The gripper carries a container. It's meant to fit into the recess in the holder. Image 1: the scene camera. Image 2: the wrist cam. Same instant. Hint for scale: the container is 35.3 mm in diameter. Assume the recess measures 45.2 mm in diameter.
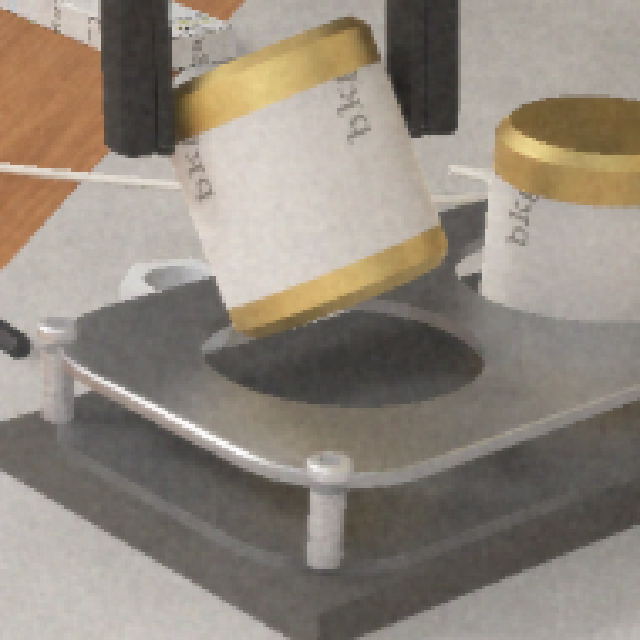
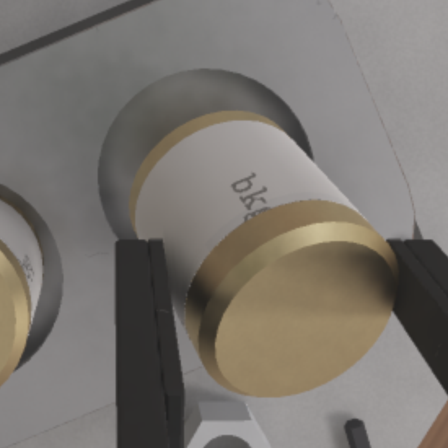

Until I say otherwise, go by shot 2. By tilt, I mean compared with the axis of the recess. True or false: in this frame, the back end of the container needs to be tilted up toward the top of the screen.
True
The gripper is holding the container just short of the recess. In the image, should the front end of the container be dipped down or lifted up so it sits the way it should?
down
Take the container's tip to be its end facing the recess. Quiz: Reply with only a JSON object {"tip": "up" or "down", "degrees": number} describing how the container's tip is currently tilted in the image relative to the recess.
{"tip": "up", "degrees": 24}
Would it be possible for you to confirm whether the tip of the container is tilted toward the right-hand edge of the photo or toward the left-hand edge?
It is tilted toward the left-hand edge.
